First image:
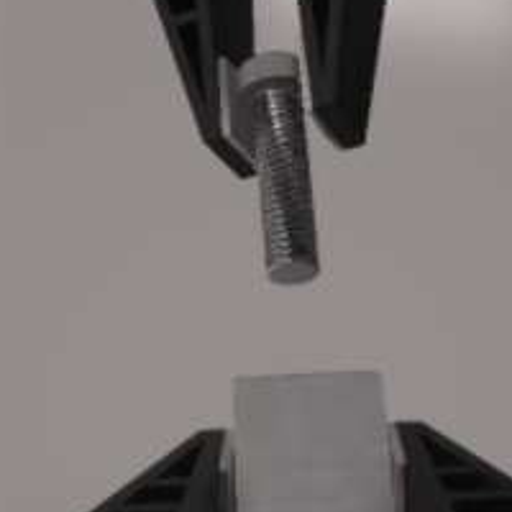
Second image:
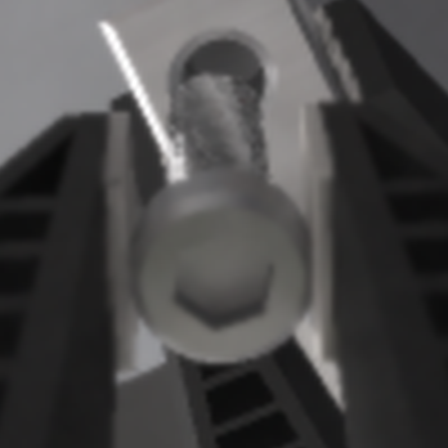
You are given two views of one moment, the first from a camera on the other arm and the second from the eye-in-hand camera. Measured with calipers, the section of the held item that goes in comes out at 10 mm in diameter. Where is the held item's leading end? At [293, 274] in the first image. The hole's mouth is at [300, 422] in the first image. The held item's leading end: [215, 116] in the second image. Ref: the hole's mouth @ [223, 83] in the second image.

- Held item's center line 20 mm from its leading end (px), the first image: [284, 178]
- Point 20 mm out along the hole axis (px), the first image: [294, 317]
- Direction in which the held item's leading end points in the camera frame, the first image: [0.06, 0.95, -0.30]
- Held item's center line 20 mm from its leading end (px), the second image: [218, 180]
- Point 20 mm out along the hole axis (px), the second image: [220, 113]
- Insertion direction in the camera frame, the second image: [0.06, -0.18, 0.98]
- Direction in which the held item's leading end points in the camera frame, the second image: [0.03, -0.30, 0.95]
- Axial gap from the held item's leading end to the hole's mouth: 0.0298 m
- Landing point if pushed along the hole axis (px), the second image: [220, 70]
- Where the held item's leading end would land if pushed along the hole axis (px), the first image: [302, 425]
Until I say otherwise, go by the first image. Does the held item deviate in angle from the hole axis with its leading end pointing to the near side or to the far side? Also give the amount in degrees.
Far side, 7°
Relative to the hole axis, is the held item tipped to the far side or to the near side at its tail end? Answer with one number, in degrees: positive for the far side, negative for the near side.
-7
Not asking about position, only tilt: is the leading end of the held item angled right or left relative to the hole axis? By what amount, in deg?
Right, 1°
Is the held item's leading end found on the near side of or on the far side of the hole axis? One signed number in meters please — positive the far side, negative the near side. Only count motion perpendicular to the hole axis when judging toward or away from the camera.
0.0016
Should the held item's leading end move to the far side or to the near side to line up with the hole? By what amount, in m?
Near side, 0.0016 m
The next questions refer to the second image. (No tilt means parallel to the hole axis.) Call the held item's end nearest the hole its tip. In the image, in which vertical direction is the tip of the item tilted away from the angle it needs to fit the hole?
Up
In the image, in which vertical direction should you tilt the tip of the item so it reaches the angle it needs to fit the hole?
Down
